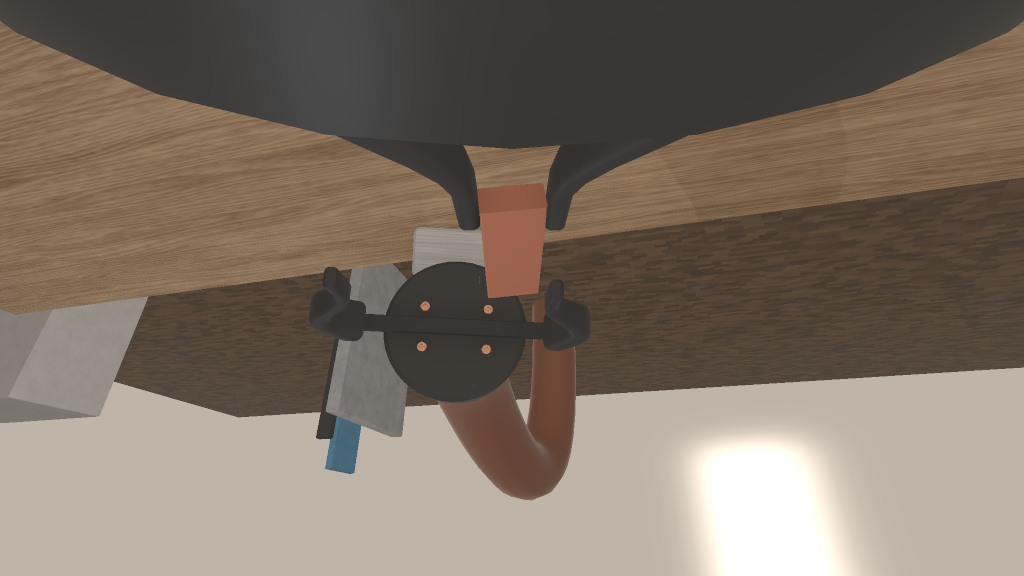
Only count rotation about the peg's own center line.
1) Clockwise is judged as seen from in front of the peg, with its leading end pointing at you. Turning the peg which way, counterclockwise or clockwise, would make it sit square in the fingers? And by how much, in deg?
Counterclockwise, 7 deg
